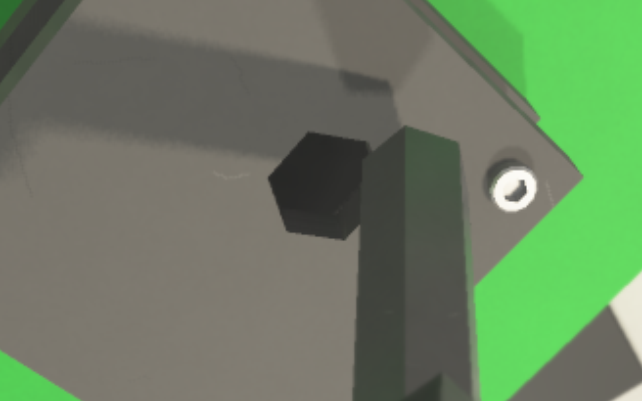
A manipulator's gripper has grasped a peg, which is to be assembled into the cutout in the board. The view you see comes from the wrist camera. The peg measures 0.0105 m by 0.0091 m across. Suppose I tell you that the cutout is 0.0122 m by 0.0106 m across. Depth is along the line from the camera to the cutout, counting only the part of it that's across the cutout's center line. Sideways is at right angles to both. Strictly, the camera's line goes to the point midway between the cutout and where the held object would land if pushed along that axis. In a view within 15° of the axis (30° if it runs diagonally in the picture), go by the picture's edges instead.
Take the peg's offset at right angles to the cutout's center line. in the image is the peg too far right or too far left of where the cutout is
too far right
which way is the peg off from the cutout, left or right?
right
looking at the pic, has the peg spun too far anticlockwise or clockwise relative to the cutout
clockwise
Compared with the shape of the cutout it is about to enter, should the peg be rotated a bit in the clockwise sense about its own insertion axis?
No
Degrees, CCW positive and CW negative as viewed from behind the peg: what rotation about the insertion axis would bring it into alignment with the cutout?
3°
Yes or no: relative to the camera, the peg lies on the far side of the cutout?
No
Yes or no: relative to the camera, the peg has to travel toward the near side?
No
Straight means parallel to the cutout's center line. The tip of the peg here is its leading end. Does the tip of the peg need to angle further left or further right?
Further left
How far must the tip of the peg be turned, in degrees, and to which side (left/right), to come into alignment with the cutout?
13 degrees, left
